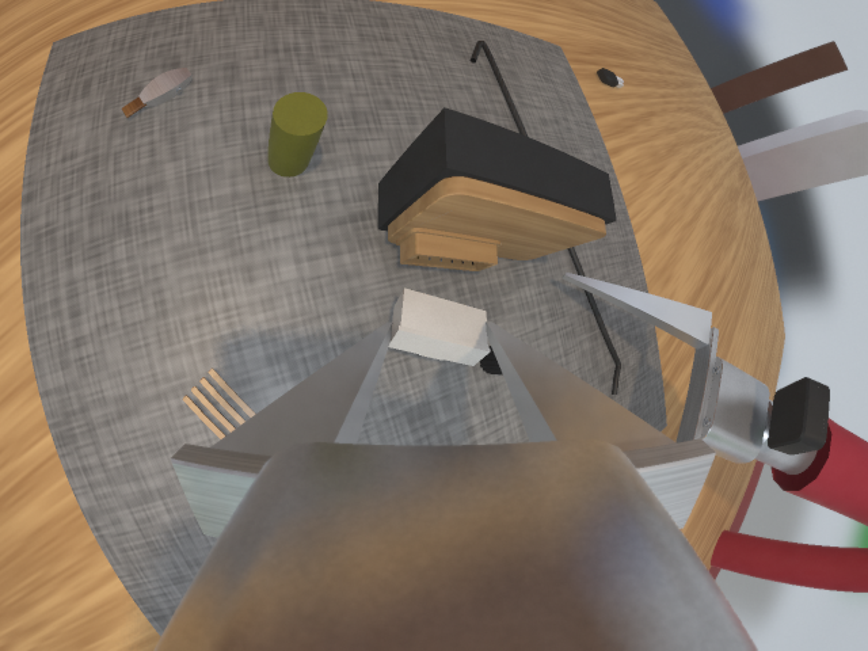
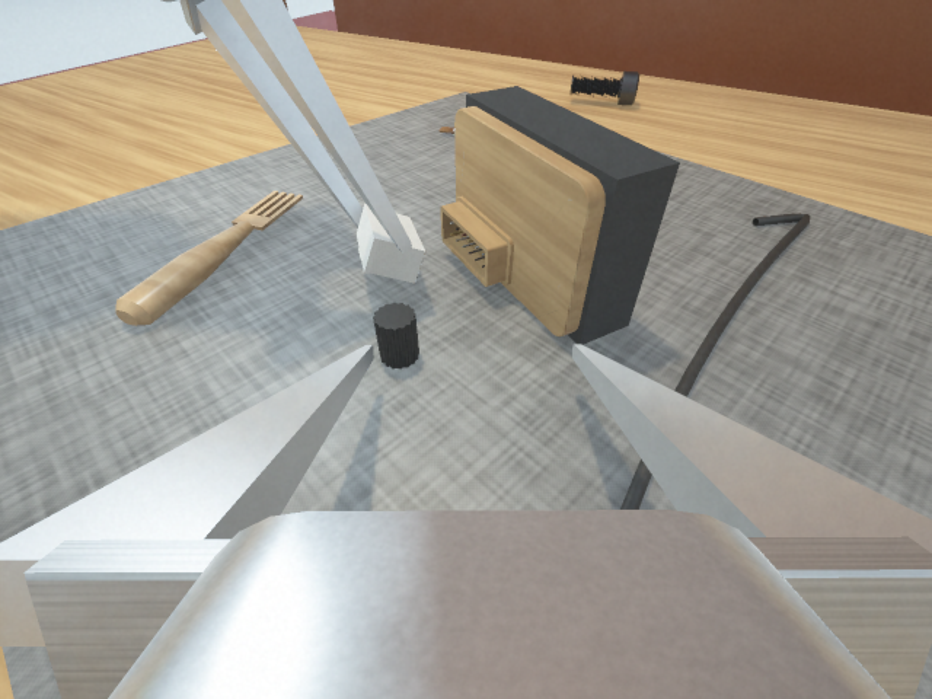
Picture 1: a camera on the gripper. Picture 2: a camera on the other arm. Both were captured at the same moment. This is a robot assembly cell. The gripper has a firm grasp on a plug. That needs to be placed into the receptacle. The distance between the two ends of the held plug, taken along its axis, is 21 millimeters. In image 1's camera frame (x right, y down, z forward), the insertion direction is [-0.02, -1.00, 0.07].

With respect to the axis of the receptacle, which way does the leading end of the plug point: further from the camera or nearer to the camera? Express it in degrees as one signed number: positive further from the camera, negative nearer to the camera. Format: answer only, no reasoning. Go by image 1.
+29
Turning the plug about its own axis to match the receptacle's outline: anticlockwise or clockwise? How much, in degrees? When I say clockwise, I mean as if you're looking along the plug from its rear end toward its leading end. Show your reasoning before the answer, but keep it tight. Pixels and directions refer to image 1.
Across its leading end, its midline runs from [399, 296] to [478, 318]
Matched to the receptacle, that would run from [400, 294] to [476, 320]
So it's rolled about 5° anticlockwise
=> Clockwise, 5 deg
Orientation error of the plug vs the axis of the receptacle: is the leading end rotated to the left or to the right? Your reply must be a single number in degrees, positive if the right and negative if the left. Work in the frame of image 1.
+2
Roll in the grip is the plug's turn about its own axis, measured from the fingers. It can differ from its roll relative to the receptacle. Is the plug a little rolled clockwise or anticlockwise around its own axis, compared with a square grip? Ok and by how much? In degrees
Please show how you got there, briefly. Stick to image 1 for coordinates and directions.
Across its leading end, its midline runs from [399, 296] to [478, 318]
Square in the fingers, that would run from [397, 307] to [483, 309]
So it's rolled about 23° clockwise
=> Clockwise, 23 deg
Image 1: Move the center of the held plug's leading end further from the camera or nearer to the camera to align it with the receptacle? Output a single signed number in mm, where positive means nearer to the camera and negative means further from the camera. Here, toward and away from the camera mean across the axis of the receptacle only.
-4.3
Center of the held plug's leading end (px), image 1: [440, 308]
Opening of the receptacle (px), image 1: [449, 263]
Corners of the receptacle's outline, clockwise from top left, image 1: [405, 263], [418, 255], [493, 264], [475, 270]
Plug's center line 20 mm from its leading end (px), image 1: [439, 347]
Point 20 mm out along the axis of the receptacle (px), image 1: [451, 305]
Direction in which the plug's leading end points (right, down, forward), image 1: [0.03, -0.84, 0.54]
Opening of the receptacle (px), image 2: [462, 245]
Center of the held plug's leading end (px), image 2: [412, 248]
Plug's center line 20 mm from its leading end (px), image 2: [367, 236]
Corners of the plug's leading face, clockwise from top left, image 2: [410, 217], [426, 251], [415, 283], [401, 245]
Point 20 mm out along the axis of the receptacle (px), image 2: [421, 257]
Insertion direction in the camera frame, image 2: [0.88, -0.33, 0.34]
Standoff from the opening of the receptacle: 21.4 mm
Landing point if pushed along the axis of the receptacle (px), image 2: [455, 236]
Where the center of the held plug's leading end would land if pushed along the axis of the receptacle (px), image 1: [439, 261]
